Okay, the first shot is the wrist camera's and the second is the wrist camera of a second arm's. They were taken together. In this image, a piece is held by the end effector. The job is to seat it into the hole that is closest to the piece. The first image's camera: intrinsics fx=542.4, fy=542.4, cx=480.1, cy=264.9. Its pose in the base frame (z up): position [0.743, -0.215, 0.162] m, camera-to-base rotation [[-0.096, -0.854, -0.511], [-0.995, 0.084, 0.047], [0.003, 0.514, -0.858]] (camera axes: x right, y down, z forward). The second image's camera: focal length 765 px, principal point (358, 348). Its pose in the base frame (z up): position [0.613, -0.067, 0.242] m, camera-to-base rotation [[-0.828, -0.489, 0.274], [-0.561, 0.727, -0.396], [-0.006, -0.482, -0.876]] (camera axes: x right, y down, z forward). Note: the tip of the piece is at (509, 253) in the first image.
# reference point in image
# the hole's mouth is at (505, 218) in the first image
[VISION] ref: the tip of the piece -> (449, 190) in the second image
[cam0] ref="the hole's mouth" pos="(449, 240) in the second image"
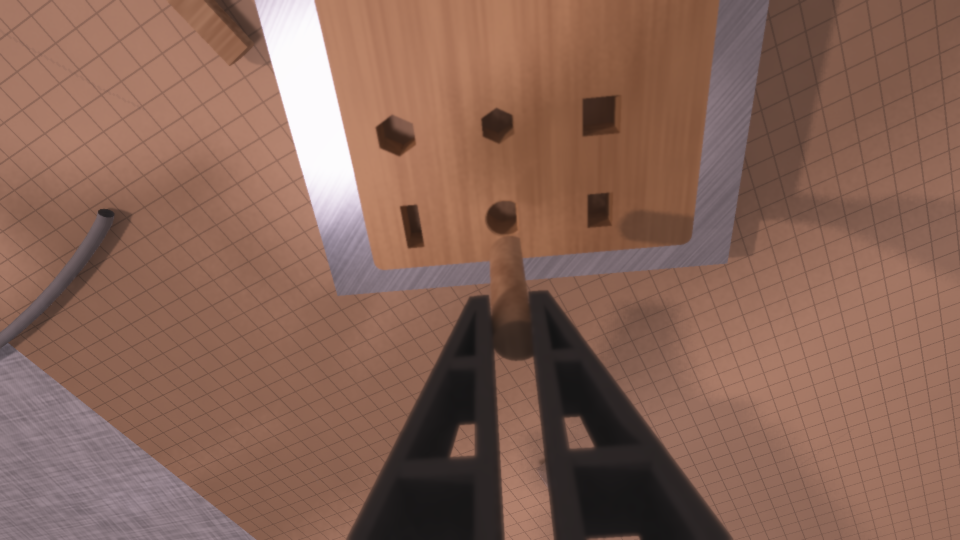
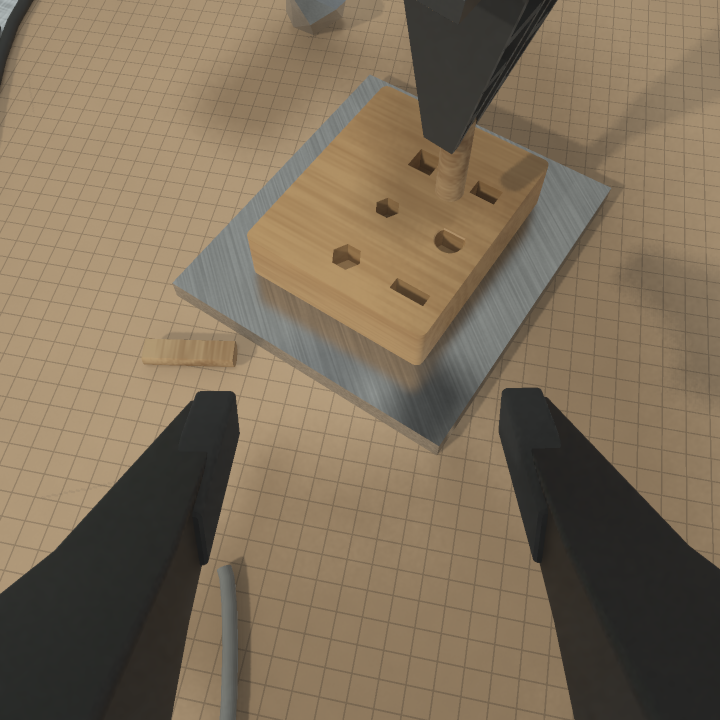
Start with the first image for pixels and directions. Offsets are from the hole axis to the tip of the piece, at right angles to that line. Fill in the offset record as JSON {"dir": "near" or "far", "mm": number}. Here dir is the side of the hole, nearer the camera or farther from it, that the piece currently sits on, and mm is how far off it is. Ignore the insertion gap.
{"dir": "near", "mm": 2.8}

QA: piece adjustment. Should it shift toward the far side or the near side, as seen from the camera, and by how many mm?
Far side, 2.8 mm

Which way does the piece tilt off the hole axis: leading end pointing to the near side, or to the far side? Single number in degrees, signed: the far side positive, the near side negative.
0

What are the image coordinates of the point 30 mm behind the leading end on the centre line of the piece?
(517, 334)

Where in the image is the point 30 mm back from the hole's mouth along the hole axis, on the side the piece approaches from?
(511, 277)

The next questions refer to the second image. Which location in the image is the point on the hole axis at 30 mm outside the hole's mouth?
(458, 181)

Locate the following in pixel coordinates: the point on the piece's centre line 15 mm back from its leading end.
(454, 157)

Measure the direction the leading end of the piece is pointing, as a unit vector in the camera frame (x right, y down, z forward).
[0.01, 0.48, 0.88]

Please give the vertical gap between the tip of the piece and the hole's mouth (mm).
24.0 mm

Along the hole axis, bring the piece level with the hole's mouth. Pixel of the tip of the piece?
(442, 236)

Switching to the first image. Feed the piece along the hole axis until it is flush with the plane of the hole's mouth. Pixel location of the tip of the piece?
(505, 209)
